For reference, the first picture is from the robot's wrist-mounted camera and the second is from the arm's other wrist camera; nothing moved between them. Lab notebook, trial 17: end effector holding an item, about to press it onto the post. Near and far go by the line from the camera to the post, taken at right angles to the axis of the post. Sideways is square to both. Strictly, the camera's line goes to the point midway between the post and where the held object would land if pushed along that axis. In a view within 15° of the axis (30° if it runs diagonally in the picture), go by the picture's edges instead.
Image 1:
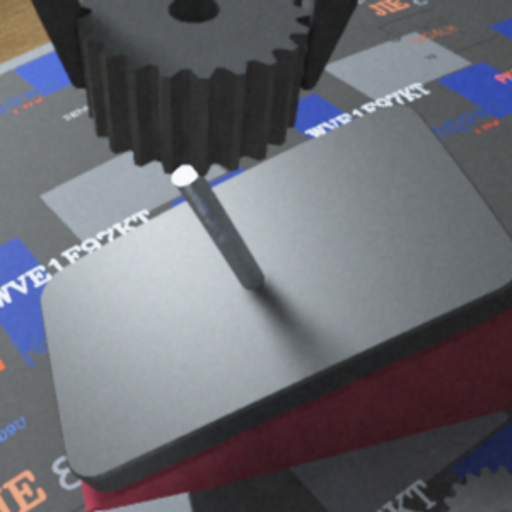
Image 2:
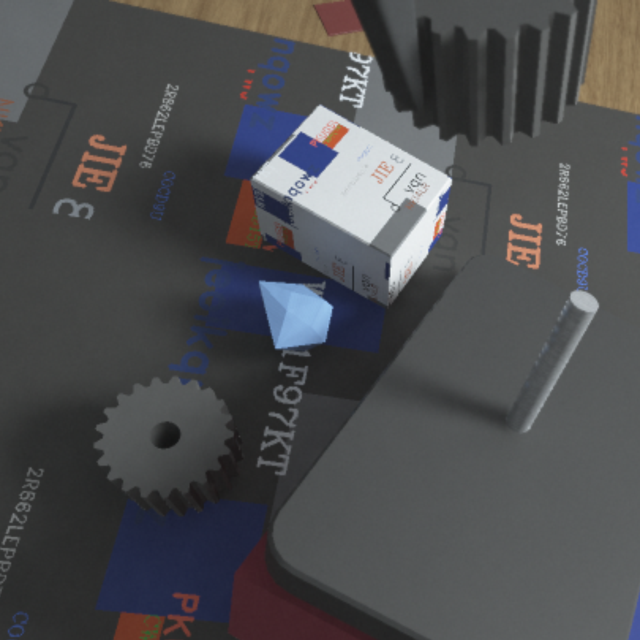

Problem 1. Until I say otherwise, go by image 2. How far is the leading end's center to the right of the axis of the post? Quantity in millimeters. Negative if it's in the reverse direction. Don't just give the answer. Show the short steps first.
Leading end at (483, 68), post at (584, 301)
Gap along the axis ≈ 44.3 mm
Pushed straight on, it lands at (426, 254)
Its miss has a component of 163.7 px to the left
Scale that way ≈ 4.18 px/mm
Offset = 163.7 / 4.18 = 39.2 mm
=> -39.2
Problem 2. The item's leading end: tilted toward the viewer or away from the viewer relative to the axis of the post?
away
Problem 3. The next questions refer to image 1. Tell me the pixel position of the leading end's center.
(193, 103)
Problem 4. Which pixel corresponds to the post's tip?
(185, 174)
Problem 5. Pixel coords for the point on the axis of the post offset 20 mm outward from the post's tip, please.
(150, 120)
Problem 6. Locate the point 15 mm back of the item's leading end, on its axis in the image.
(193, 39)
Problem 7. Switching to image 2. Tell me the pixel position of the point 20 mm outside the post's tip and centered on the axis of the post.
(620, 235)
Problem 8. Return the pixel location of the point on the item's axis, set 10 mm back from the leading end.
(483, 19)
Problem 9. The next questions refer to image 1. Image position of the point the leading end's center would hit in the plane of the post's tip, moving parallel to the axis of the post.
(275, 246)
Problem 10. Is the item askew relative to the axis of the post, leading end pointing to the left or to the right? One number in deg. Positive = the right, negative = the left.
-22
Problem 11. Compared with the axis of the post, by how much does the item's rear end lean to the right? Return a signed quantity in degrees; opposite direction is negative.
22
